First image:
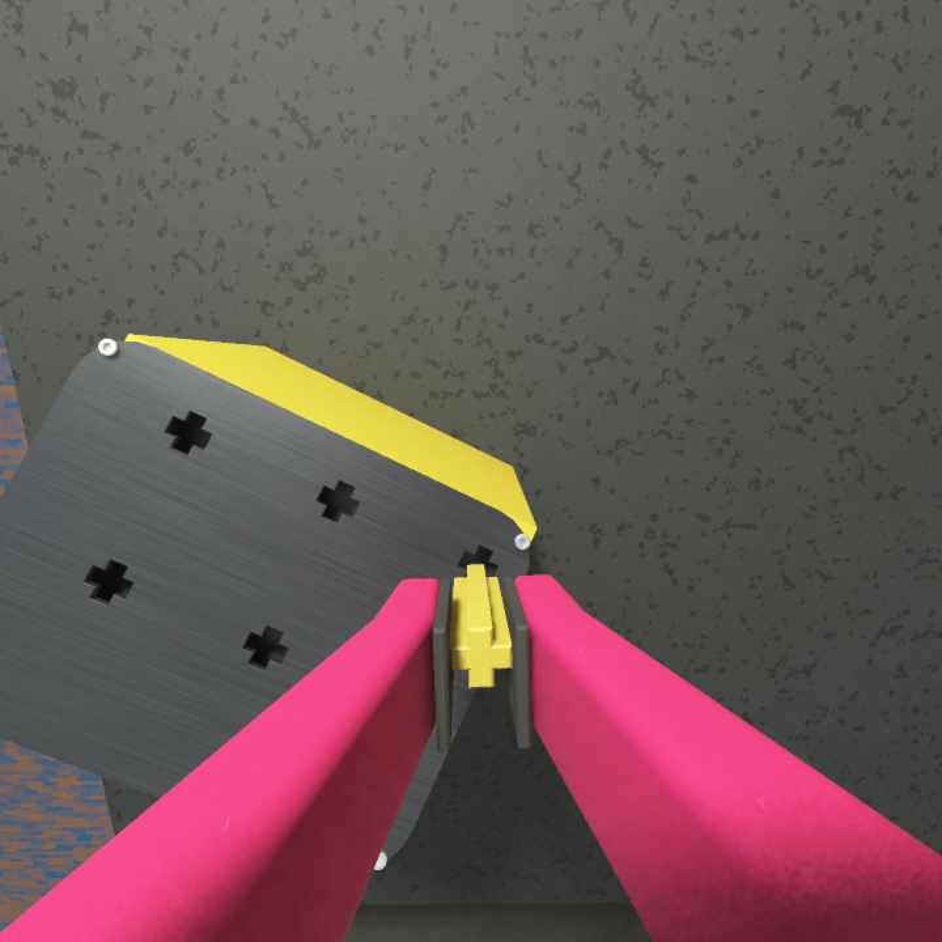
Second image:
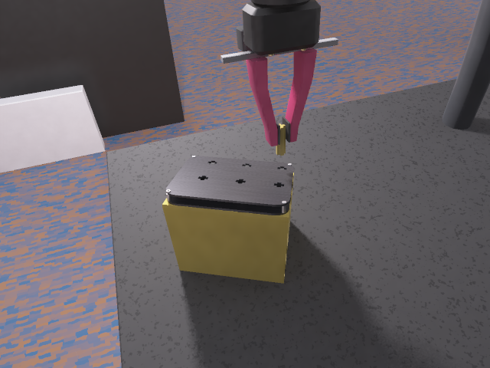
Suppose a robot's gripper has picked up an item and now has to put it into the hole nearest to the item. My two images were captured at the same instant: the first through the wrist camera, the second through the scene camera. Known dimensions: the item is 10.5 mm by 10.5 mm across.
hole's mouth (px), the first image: (478, 566)
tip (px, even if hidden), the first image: (475, 585)
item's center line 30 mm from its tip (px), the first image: (479, 639)
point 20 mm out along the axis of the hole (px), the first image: (490, 579)
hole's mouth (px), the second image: (282, 168)
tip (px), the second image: (280, 153)
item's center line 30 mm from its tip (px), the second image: (280, 131)
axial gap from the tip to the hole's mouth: 21 mm
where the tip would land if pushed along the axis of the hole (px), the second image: (279, 169)
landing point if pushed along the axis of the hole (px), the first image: (466, 570)
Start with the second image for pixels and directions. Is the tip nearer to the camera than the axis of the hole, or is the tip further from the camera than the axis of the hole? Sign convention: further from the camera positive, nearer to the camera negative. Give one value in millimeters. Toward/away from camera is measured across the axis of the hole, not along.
-2
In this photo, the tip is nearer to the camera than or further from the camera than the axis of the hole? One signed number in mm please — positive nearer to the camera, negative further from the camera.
2
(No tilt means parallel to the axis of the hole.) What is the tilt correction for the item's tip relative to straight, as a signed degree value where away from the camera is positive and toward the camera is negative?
-9°
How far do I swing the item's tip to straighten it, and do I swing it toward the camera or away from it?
9°, toward the camera
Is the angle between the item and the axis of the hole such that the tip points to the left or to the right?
right
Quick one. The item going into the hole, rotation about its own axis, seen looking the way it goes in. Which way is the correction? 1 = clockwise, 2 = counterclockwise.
1
